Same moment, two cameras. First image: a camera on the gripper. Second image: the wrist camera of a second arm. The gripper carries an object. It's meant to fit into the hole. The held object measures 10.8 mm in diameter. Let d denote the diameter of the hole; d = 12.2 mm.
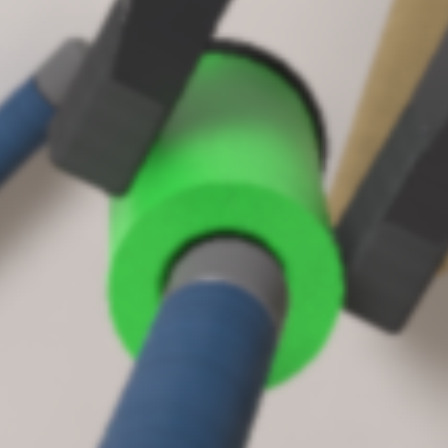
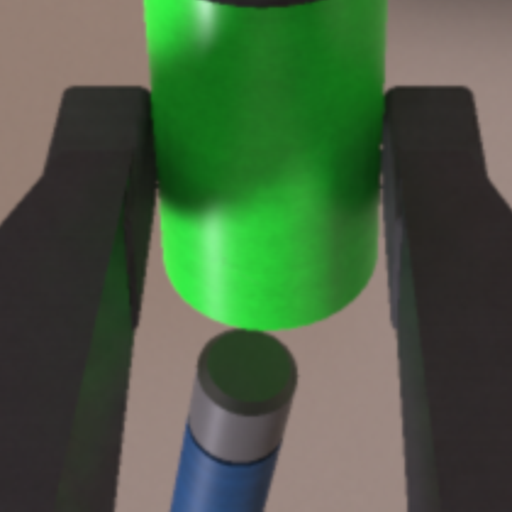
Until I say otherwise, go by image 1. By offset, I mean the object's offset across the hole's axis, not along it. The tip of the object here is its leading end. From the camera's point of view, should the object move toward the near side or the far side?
Toward the far side.
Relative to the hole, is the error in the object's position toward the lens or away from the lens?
Toward the lens
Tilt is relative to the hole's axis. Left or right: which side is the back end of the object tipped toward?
Left
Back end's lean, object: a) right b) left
b
